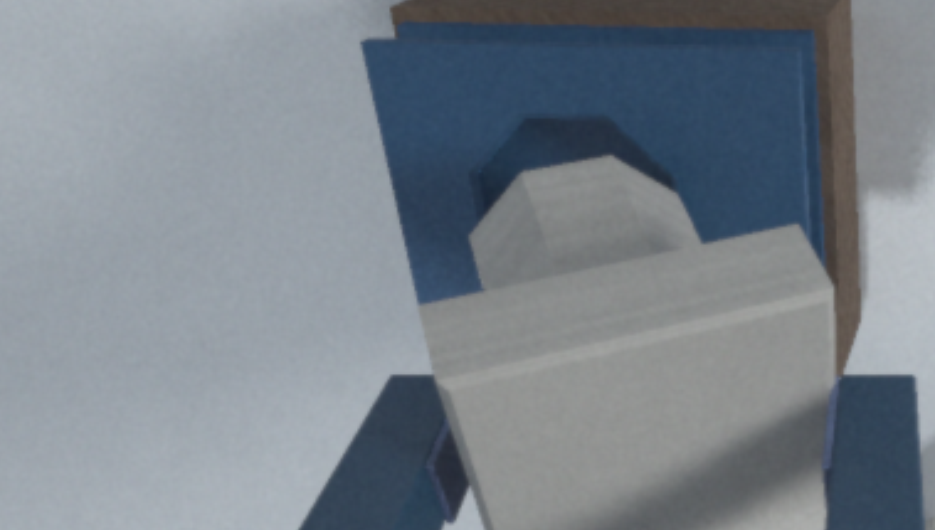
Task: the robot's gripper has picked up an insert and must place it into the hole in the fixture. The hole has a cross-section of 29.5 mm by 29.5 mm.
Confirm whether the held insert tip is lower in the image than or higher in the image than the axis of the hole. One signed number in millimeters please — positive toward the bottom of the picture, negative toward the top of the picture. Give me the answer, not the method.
-0.2
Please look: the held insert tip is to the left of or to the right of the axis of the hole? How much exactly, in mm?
4.4 mm right
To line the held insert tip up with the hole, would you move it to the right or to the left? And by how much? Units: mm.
4.4 mm left
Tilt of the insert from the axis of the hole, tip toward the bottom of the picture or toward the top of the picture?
up
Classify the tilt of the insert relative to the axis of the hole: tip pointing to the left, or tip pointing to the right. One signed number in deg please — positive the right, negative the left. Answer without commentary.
-28
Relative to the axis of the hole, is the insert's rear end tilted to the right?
yes
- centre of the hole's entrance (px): x=578, y=218
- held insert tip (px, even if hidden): x=581, y=245
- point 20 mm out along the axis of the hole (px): x=529, y=268
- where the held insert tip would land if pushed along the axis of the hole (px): x=606, y=217
